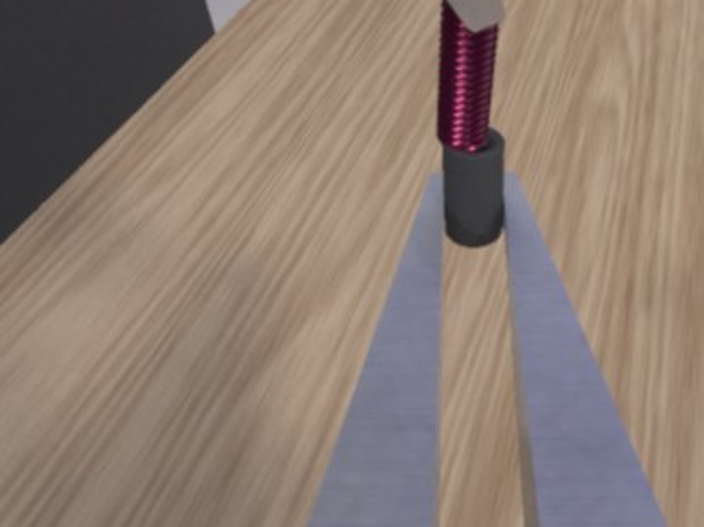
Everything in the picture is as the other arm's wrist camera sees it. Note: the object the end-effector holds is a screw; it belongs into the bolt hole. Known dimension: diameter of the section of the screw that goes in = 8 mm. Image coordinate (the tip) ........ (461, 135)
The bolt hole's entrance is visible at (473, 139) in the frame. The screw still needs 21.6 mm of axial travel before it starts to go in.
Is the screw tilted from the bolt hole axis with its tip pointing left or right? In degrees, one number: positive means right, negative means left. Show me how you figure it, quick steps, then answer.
Tip at (461, 135)
10 mm back along its center line: (465, 80)
If it were straight, that would be at (460, 75)
The difference has a component of 4.9 px right
At about 7.12 px/mm, that's 4.9 / 7.12 = 0.7 mm
Its rear end leans asin(0.7 / 10) = 4° that way, so its tip points left
Final answer: -4
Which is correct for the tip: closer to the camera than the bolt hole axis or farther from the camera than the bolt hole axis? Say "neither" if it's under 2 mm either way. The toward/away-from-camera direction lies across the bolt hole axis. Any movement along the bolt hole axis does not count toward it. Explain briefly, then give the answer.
Tip at (461, 135), bolt hole at (473, 139)
Gap along the axis ≈ 21.6 mm
Pushed straight in, it lands at (463, 247)
Its miss has a component of 105.7 px closer to the camera
Scale that way ≈ 3.19 px/mm
Offset = 105.7 / 3.19 = 33.1 mm
Final answer: Closer
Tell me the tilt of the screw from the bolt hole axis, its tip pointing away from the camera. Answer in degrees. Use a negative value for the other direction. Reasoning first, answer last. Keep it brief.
If it were straight, the screw would be seen about 58° from end-on
It's seen about 50° from end-on
Its rear end leans 58 - 50 = 8° closer to the camera, so its tip points farther from the camera
Final answer: 8
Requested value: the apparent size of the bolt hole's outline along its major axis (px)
41 px
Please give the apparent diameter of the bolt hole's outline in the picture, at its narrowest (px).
22 px
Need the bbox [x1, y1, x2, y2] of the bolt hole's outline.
[452, 128, 493, 150]
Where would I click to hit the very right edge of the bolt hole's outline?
(493, 139)
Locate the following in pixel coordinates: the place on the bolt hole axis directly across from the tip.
(472, 48)
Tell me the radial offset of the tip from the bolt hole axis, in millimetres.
33.2 mm
